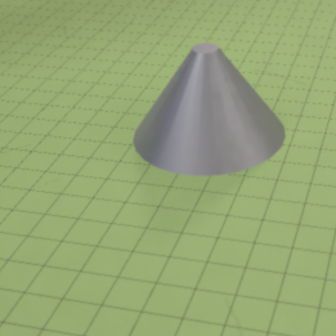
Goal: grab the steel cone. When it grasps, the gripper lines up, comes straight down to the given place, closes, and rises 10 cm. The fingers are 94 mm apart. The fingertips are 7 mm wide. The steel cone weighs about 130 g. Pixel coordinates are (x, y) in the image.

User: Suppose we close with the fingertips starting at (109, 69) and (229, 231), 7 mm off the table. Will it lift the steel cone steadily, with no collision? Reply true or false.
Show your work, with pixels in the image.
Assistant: Way in: clear.
The fingers overlap it by 5 mm from their tips.
They meet a corner or a slope.
That's too steep for friction to hold.
Answer: false
